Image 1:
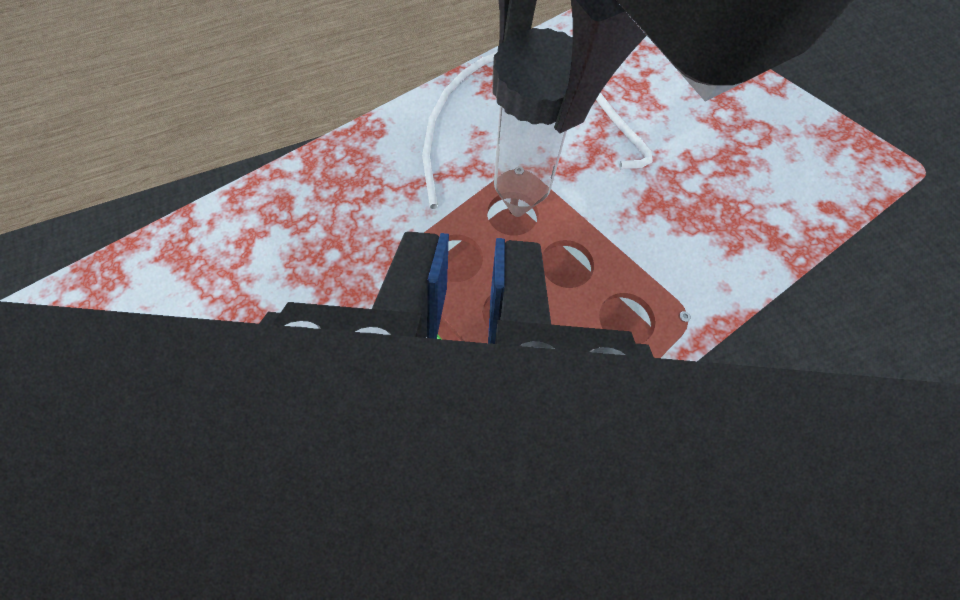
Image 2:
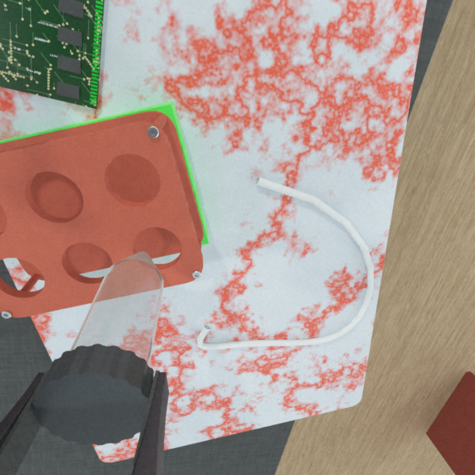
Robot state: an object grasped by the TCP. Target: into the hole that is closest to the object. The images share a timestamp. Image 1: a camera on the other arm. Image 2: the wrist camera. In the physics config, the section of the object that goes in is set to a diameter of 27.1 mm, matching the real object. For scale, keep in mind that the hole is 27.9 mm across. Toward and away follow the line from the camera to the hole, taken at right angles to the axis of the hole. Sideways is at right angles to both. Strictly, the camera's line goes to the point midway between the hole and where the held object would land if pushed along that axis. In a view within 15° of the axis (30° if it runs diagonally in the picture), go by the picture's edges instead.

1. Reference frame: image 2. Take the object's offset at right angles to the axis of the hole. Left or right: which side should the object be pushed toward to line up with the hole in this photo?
right

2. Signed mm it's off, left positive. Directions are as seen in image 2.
6 mm
